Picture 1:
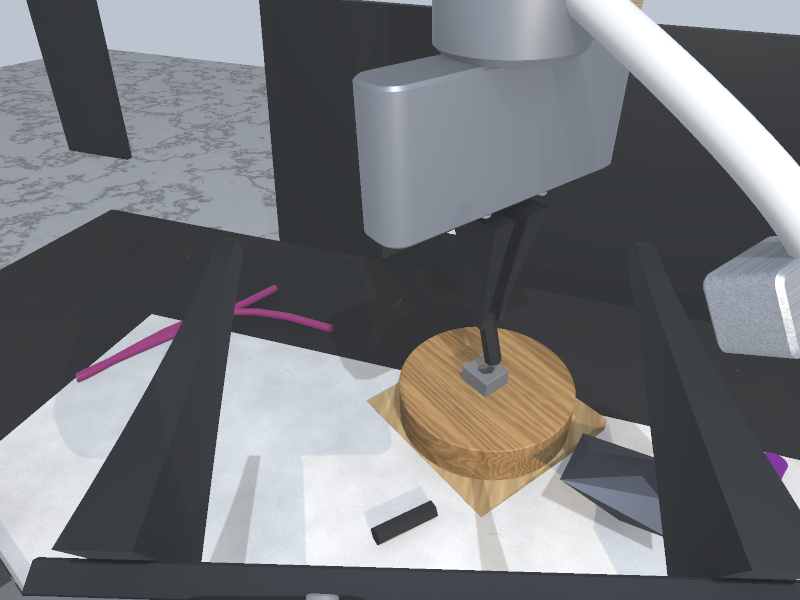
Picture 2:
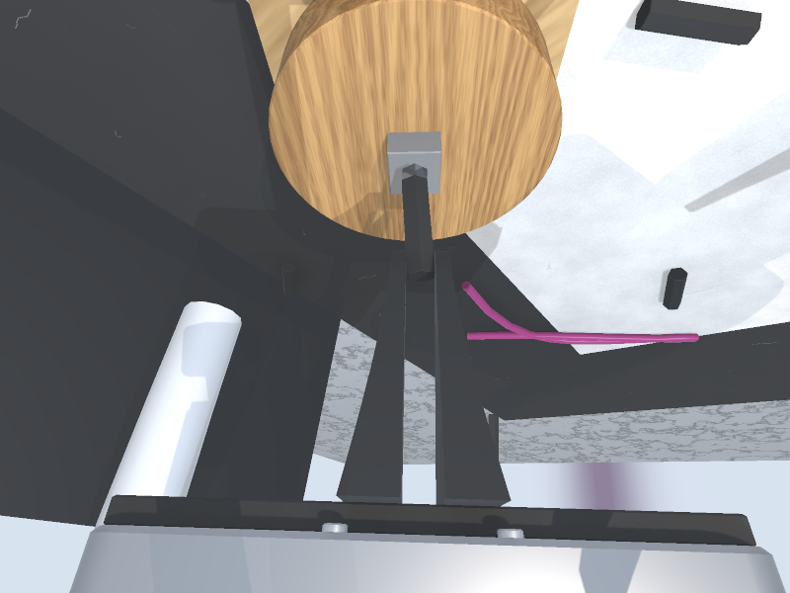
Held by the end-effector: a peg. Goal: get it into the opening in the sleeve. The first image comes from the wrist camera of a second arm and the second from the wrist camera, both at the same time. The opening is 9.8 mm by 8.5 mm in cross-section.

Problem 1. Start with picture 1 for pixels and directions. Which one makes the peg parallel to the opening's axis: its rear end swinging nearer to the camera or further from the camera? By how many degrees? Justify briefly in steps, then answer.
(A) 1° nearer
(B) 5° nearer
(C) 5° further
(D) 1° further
If it were straight, the peg would be seen about 48° from end-on
It's seen about 53° from end-on
Its rear end leans 53 - 48 = 5° further from the camera, so its tip points nearer to the camera
Final answer: B
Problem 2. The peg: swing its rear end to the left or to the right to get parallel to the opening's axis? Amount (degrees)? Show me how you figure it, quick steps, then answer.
Tip at (493, 361)
20 mm back along its center line: (488, 331)
If it were straight, that would be at (495, 333)
The difference has a component of 7.2 px to the left
At about 1.91 px/mm, that's 7.2 / 1.91 = 3.8 mm
Its rear end leans asin(3.8 / 20) = 11° that way, so its tip points to the right
Final answer: Right, 11°
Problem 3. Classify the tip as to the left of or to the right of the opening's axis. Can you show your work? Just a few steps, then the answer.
Tip at (493, 361), opening at (485, 368)
Gap along the axis ≈ 9.2 mm
Pushed straight in, it lands at (492, 373)
Its miss has a component of 7.0 px to the right
Scale that way ≈ 1.8 px/mm
Offset = 7.0 / 1.8 = 3.9 mm
Final answer: Right
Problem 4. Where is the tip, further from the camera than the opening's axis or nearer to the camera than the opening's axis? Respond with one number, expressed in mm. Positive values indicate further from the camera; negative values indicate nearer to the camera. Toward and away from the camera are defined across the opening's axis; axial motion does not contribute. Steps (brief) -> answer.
Picture 1: tip at (493, 361), opening at (485, 368)
Picture 2: tip at (414, 183), opening at (414, 174)
Let g be the gap along the axis, d the offset away from picture 1's camera, and s the offset to the right in picture 1
s ≈ 3.9 mm
In picture 1 it looks 4.3 mm out along the axis: 0.73 g + 0.68 d - 0.01 s = 4.3
In picture 2 it looks 0.0 mm across the axis (right is positive): -0.73 d - 0.68 s = 0.0
Solving: g = 9.3 mm, d = -3.6 mm
Final answer: -3.6
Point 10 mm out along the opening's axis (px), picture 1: (486, 355)
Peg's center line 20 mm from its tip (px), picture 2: (418, 238)
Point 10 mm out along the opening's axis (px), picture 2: (414, 196)
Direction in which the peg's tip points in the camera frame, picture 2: [-0.05, -0.94, 0.34]
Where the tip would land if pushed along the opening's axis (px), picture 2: (414, 163)
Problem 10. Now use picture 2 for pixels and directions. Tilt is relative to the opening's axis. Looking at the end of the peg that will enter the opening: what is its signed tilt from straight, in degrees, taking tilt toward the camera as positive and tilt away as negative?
11°
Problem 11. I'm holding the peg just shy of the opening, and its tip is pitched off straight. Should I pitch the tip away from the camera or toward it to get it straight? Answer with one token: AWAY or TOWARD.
AWAY
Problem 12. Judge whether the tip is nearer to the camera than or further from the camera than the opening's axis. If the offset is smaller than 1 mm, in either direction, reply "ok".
Nearer
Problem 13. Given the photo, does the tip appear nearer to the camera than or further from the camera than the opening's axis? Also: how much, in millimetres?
Nearer, 5.2 mm
